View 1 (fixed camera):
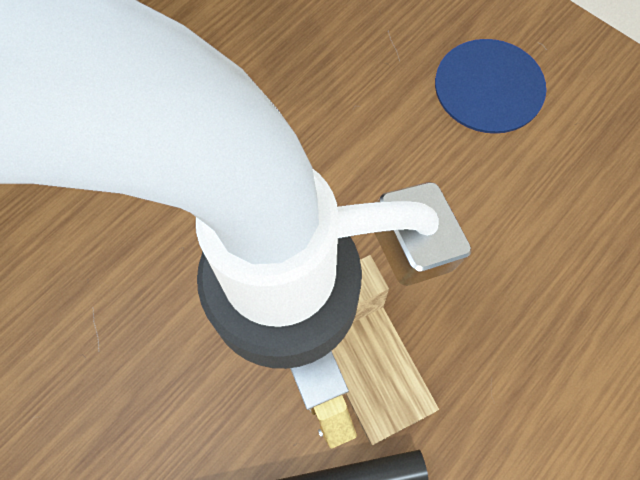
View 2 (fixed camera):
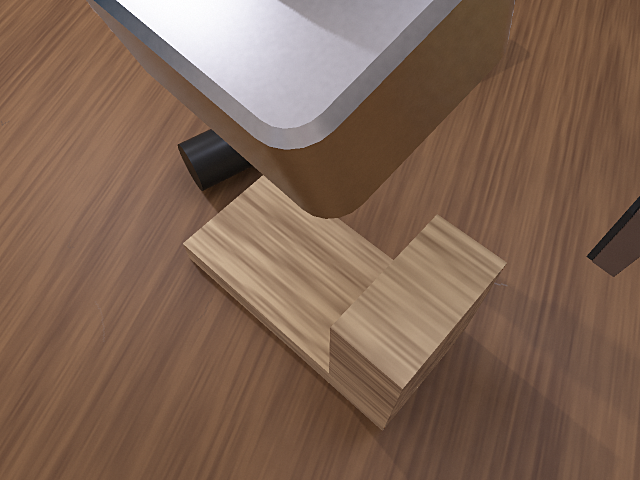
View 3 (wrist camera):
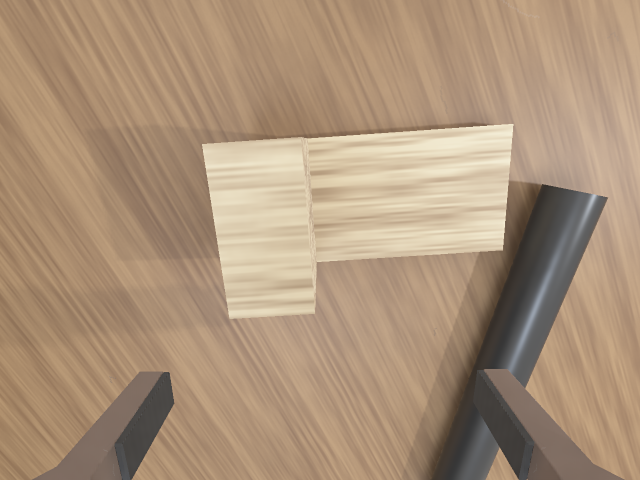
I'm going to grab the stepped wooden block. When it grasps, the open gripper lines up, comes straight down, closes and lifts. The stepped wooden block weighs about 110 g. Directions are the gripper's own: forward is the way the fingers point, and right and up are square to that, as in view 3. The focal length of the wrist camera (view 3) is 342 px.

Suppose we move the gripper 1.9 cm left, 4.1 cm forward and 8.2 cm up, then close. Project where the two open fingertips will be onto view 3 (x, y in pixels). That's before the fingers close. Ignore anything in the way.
[138, 127] and [400, 124]

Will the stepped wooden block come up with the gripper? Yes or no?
No
